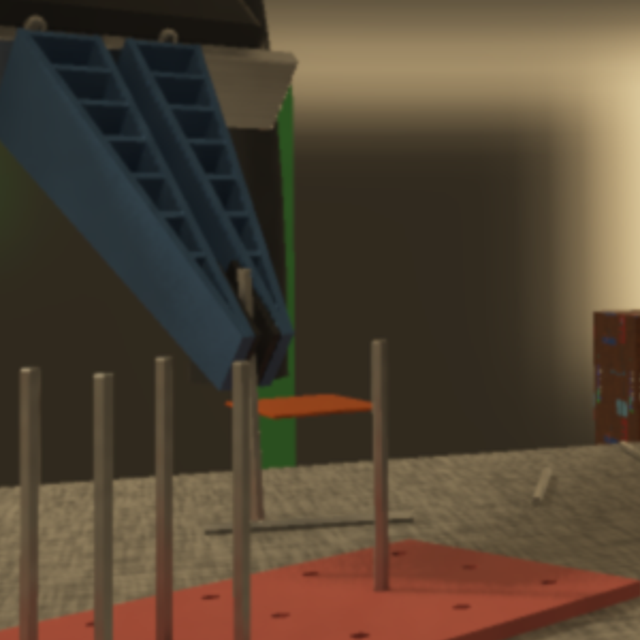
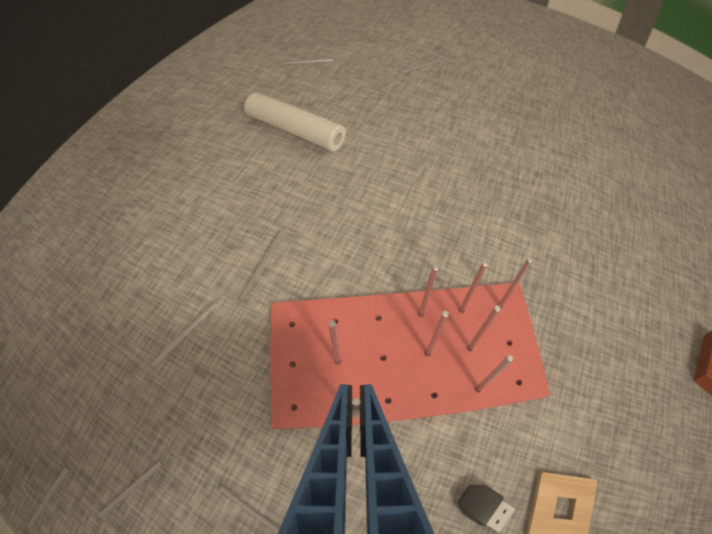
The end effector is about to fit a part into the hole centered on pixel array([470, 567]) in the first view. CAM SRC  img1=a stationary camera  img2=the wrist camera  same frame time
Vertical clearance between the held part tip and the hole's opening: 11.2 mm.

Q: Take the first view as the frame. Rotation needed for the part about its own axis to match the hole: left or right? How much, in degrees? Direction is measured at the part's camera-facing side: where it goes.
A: Hard to tell from this view: probably between 2 degrees left and 39 degrees right. I'd look again from closer, or from another side.
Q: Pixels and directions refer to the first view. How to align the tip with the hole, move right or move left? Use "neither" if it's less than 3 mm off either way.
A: Right
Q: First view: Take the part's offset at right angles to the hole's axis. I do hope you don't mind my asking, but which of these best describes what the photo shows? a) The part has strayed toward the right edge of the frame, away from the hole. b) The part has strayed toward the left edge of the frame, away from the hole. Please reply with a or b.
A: b
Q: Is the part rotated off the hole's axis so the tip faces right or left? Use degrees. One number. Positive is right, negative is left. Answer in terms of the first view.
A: 3
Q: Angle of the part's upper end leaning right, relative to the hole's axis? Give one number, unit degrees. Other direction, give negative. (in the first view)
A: -3
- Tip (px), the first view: (257, 520)
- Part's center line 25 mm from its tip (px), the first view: (251, 400)
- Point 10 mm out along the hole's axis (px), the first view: (469, 519)
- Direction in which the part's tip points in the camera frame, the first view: [0.09, 0.99, -0.12]
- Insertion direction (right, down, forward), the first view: [0.02, 1.00, -0.06]
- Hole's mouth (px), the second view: (292, 364)
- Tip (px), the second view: (355, 416)
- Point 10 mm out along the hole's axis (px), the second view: (289, 358)
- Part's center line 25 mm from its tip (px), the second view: (355, 410)
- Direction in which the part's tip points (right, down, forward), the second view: [0.00, 0.46, 0.89]
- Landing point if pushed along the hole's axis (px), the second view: (356, 420)
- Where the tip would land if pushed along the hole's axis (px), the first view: (258, 574)
